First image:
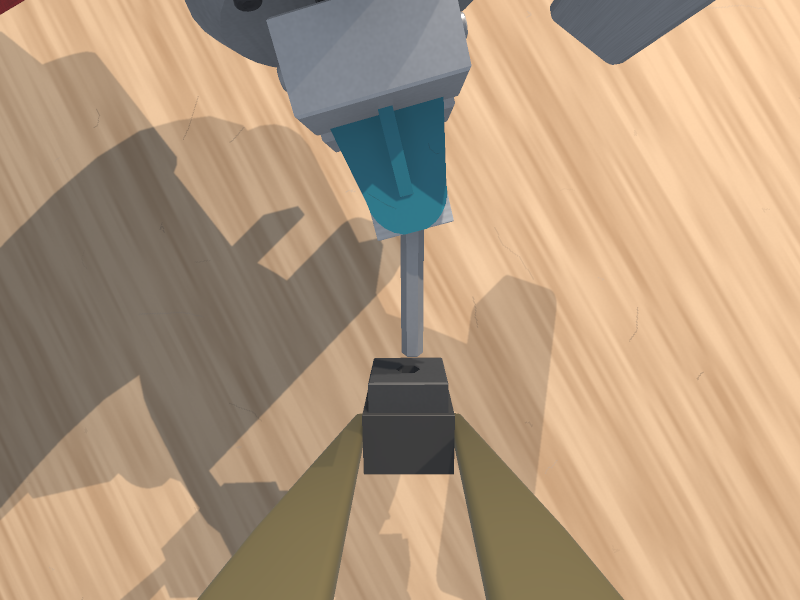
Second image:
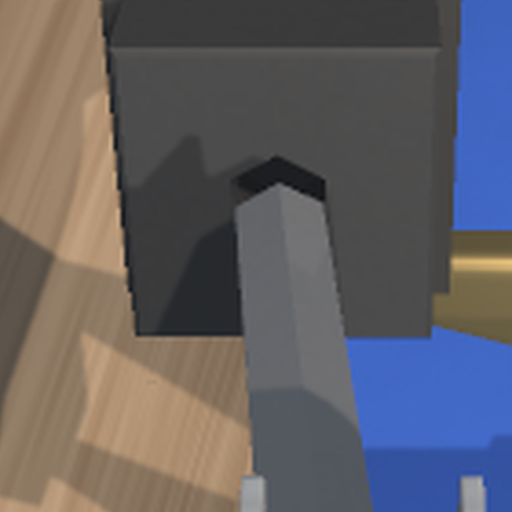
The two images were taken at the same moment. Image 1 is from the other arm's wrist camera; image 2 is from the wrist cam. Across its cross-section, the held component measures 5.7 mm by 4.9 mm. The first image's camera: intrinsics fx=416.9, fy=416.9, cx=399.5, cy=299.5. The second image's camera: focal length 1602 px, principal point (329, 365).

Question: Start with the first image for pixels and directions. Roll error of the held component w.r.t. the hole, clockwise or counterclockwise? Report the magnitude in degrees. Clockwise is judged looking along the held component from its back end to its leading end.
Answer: 0 degrees
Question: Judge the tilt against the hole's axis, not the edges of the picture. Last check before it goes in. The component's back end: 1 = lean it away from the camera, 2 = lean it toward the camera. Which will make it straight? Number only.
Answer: 1
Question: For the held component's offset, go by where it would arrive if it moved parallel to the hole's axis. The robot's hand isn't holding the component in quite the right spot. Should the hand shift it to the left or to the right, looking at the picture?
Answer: It should shift it to the left.
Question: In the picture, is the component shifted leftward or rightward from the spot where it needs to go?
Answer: It's shifted rightward.
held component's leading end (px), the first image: (412, 353)
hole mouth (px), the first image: (408, 369)
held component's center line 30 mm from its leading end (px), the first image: (412, 240)
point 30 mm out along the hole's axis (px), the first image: (407, 256)
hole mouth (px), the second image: (278, 203)
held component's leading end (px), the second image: (279, 224)
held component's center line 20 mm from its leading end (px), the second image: (304, 435)
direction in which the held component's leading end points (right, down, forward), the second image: [-0.08, -0.57, 0.82]
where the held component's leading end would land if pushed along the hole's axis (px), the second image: (282, 186)
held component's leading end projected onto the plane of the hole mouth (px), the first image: (412, 369)
